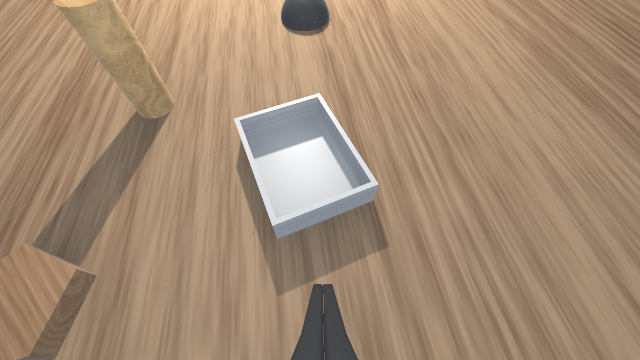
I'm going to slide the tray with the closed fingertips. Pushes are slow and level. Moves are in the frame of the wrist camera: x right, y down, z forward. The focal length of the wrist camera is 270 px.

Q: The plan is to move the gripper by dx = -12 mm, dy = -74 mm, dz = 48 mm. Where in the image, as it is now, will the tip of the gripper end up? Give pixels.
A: (307, 176)

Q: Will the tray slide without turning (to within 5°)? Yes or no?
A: Yes

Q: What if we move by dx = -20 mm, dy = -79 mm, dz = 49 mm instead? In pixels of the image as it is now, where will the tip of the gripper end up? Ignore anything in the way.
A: (297, 170)

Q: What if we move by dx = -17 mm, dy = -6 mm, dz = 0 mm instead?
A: (295, 285)

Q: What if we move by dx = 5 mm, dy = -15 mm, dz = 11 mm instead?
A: (330, 264)

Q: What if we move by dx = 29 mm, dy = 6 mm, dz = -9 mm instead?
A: (371, 310)

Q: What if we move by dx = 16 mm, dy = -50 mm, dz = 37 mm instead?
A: (343, 207)

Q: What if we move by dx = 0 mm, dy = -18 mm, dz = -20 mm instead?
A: (323, 277)
